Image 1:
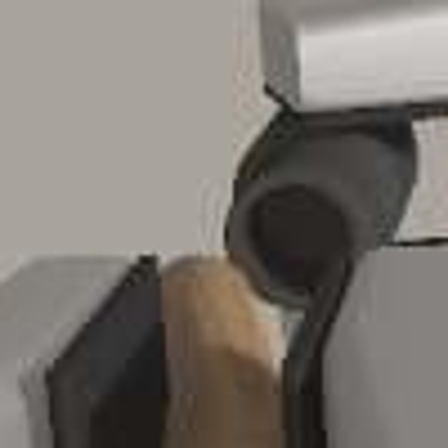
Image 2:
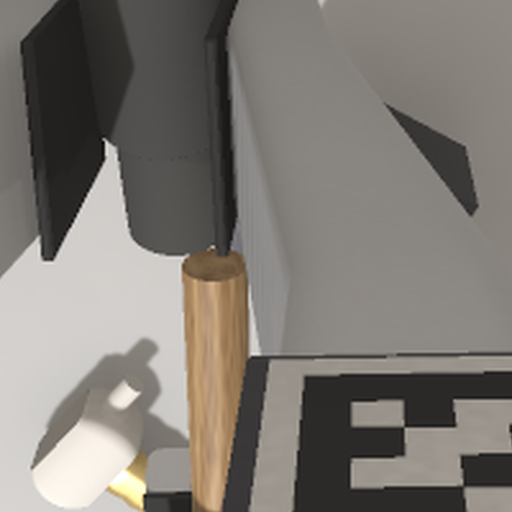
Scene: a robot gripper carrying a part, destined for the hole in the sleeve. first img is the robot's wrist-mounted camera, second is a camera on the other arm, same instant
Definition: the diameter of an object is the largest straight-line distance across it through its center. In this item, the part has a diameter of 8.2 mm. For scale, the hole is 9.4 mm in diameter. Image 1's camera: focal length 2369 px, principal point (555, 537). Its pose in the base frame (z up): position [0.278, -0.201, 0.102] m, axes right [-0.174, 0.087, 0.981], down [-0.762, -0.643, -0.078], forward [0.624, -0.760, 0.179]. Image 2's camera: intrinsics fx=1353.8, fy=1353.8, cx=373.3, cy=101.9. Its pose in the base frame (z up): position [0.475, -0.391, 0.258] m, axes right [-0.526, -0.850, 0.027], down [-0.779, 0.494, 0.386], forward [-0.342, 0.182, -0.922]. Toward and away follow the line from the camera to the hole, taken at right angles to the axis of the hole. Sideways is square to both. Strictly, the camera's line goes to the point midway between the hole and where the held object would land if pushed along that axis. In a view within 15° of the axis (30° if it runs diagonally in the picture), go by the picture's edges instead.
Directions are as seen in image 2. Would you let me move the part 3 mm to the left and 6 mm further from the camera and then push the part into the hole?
No. That move goes the wrong way. Tilt the part's back end 4° to the right and 11° further from the camera, pivoting on its tip. Shift the part 3 mm to the left and 6 mm nearer to the camera. Then guide it straight in.
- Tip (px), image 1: (199, 306)
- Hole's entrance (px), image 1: (296, 240)
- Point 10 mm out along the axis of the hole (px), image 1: (281, 268)
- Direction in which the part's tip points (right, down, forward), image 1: [-0.19, -0.29, 0.94]
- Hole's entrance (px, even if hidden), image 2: (181, 223)
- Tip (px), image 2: (214, 264)
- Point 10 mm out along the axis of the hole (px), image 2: (189, 287)
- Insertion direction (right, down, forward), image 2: [-0.01, -0.82, -0.57]
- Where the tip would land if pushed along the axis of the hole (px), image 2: (206, 189)
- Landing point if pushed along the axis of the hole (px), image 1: (222, 270)
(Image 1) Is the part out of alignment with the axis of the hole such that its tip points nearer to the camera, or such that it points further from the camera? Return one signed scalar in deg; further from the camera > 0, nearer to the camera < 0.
8
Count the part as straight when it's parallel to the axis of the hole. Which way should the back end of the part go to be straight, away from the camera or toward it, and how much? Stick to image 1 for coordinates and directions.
Away from the camera, 8 degrees.
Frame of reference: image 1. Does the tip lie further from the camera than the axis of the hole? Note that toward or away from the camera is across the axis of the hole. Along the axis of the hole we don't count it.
Yes
